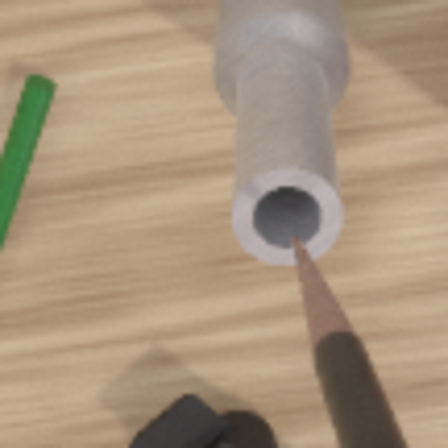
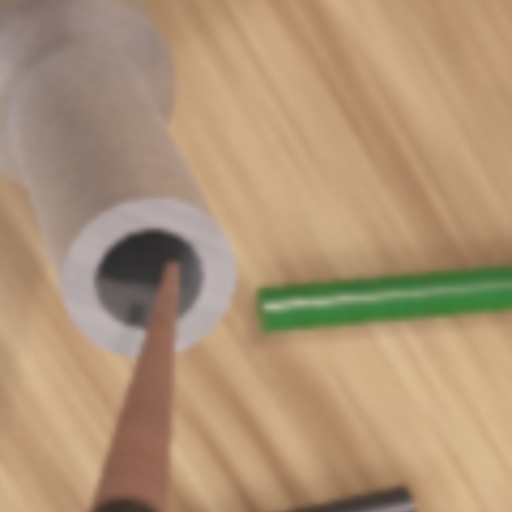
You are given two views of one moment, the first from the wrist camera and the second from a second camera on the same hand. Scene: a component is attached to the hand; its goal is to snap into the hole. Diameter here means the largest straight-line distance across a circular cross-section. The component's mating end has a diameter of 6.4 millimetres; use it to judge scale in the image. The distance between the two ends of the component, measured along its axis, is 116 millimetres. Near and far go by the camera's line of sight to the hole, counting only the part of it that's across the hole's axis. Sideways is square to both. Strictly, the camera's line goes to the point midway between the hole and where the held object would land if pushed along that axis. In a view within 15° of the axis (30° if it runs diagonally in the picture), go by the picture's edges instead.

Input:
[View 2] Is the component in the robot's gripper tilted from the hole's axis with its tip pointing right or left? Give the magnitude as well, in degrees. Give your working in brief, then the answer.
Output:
Tip at [172, 267]
30 mm back along its center line: [147, 408]
If it were straight, that would be at [235, 403]
The difference has a component of 81.8 px left
At about 11.66 px/mm, that's 81.8 / 11.66 = 7.0 mm
Its back end leans asin(7.0 / 30) = 13° that way, so its tip points right
Answer: Right, 13 deg

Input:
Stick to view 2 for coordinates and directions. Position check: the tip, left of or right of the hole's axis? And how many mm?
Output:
Right, 2.6 mm
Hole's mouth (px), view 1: [287, 217]
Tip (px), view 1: [296, 239]
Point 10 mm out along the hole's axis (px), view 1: [288, 249]
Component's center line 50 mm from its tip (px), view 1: [338, 354]
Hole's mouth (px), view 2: [149, 279]
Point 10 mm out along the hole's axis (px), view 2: [166, 320]
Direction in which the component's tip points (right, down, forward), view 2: [0.19, -0.36, 0.92]
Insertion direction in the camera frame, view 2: [-0.06, -0.34, 0.94]
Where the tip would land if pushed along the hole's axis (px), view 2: [168, 258]
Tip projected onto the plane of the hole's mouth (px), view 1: [295, 232]

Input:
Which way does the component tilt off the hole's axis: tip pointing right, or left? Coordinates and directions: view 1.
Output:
Left

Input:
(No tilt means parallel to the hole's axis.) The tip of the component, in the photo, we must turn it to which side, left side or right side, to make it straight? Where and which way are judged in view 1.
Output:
right
